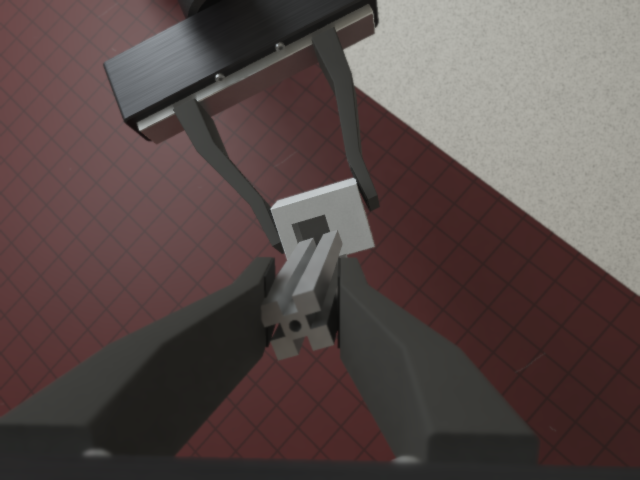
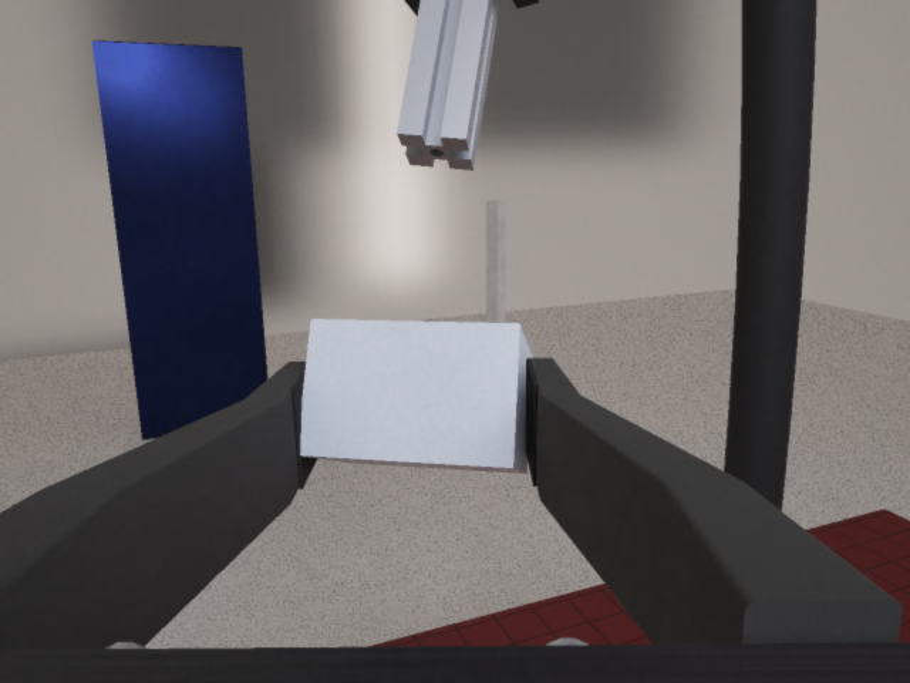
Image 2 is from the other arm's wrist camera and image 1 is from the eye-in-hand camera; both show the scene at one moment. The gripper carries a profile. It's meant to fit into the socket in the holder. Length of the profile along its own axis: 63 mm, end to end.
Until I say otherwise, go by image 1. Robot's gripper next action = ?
Tilt the profile's tail end 5 deg to the right, pivoting on its leading end. Twist it 3 deg clockwise, as seen from its tail end. Move the profile 0.69 cm to the left and 0.21 cm toward the bottom of the picture. Then guide it straight in.
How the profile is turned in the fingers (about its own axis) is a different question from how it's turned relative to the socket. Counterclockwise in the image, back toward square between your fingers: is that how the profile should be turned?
No
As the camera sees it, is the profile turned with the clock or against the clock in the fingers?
against
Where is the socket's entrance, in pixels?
(313, 235)
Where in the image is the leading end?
(325, 254)
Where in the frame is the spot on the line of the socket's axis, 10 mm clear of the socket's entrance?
(311, 240)
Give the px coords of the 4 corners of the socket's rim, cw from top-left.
(291, 224), (324, 214), (334, 247), (301, 256)
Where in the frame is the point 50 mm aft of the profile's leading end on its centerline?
(303, 305)
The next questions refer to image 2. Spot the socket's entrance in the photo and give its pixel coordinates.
(456, 340)
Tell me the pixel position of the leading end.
(436, 152)
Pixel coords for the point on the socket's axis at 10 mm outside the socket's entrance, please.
(459, 294)
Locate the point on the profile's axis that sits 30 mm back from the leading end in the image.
(456, 31)
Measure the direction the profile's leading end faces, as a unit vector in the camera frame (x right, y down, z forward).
[-0.15, 0.97, -0.19]
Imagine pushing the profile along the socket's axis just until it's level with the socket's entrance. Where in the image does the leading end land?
(422, 339)
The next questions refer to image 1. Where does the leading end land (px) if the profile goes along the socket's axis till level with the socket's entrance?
(328, 231)
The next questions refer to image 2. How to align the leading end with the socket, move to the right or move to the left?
right
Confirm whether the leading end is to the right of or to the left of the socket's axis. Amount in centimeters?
left, 0.70 cm
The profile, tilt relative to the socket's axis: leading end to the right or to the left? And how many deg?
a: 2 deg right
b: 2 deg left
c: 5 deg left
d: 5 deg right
c
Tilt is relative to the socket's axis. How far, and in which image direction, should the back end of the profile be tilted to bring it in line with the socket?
5° to the left
